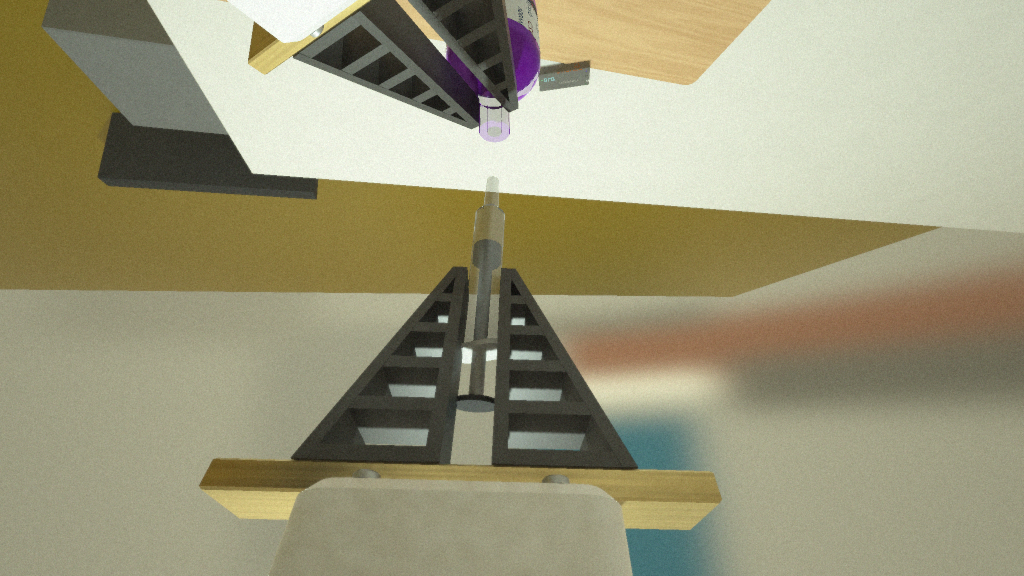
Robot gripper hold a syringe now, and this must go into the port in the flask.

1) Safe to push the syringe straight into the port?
No. Swing the syringe's tail end 4 degrees right and 10 degrees to the far side, pivoting on its tip. Shift the syringe 0.9 mm right and 0.9 mm to the near side. Then push it straight in.

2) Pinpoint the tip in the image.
(493, 180)

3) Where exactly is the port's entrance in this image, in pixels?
(494, 131)

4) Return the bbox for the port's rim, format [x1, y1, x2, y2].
[487, 126, 501, 136]

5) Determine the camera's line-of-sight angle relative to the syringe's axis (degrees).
45

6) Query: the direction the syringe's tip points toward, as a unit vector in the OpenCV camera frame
[0.03, -0.86, 0.51]

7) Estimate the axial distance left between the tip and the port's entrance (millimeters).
21.7

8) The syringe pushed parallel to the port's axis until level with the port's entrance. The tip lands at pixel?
(492, 133)
